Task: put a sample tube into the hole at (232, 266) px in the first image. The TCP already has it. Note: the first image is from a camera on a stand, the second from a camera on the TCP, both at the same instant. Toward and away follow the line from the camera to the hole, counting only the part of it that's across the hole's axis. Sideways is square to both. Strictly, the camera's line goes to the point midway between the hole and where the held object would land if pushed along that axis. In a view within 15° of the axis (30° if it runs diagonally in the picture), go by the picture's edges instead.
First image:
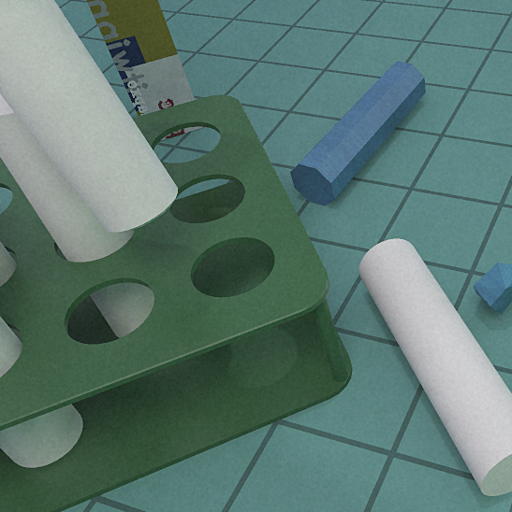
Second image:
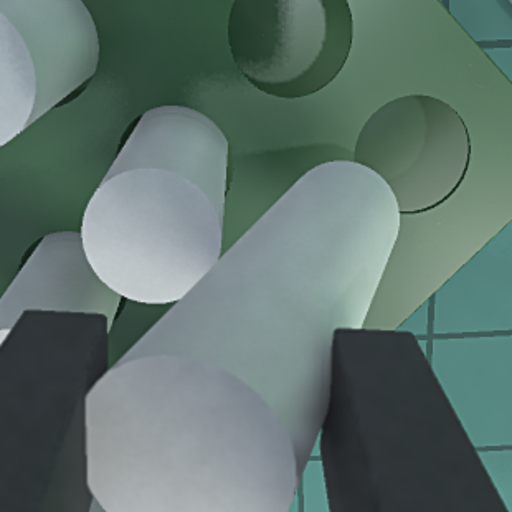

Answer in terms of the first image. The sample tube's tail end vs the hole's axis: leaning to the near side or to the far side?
far side
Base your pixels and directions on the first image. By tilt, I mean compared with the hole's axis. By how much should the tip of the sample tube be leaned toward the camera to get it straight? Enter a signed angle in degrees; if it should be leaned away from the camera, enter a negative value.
-13°
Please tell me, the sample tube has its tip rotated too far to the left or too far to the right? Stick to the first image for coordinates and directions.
Too far to the right.
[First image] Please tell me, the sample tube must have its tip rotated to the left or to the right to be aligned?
To the left.
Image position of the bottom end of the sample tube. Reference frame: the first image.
(142, 209)
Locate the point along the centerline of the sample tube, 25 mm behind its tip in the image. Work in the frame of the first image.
(88, 133)
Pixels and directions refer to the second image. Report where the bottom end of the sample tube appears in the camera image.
(342, 218)
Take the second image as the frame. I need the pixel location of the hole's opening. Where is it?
(412, 156)
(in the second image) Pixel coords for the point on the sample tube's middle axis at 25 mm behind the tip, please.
(318, 254)
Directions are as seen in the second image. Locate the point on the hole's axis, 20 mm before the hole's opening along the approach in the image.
(430, 177)
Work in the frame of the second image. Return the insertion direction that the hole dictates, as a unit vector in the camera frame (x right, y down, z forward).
[-0.03, -0.46, 0.89]
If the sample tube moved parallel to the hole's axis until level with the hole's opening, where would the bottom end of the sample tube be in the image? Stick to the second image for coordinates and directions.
(330, 188)
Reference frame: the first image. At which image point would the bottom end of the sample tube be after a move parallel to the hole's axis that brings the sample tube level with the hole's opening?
(172, 268)
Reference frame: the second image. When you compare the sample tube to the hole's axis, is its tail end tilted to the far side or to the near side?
near side
